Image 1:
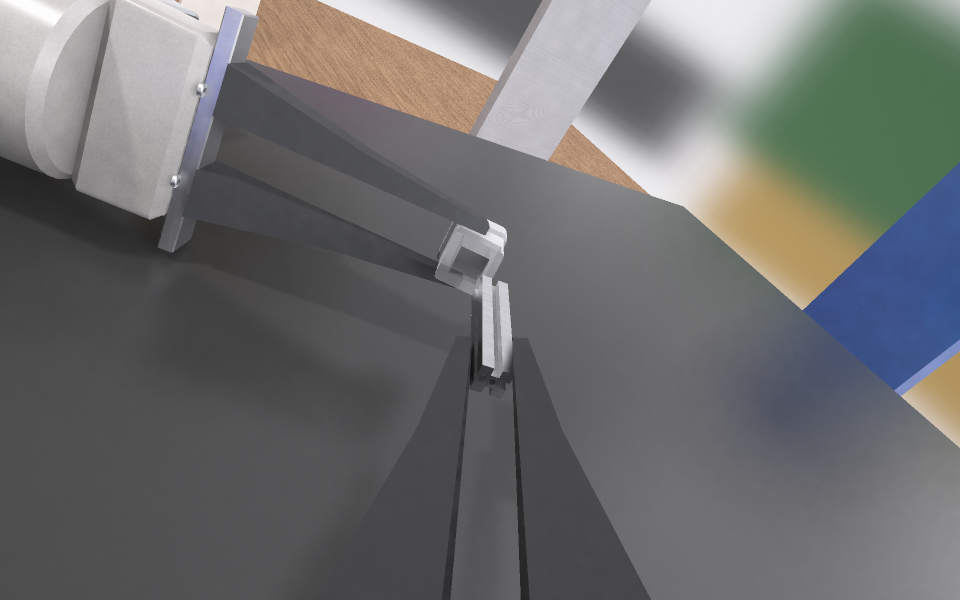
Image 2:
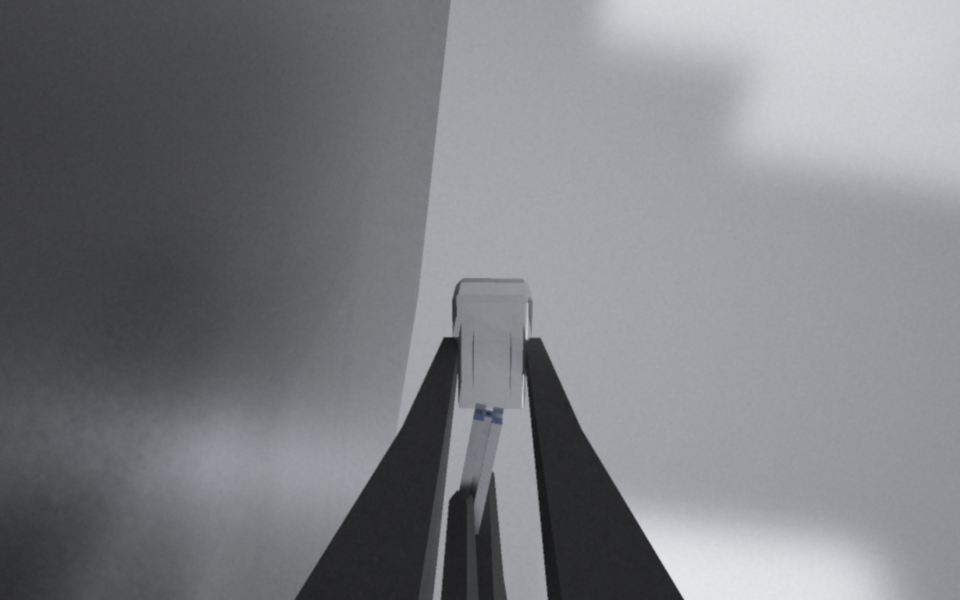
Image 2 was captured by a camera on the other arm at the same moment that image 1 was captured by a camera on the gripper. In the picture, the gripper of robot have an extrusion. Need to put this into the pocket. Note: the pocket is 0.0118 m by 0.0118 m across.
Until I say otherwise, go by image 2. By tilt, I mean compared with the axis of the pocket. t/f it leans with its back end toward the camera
false
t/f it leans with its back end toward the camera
false
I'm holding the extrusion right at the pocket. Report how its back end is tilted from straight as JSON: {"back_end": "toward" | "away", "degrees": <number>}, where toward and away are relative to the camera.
{"back_end": "away", "degrees": 7}
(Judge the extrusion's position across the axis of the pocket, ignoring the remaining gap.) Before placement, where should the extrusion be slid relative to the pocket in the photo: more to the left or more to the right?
It should be slid more to the right.
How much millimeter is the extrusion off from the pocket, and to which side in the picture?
1 mm to the left
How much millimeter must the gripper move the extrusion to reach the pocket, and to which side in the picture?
1 mm to the right
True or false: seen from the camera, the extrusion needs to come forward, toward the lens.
True
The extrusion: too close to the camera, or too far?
Too far
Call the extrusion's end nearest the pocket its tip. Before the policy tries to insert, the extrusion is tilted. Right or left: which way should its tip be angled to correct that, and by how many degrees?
Left, 10 degrees
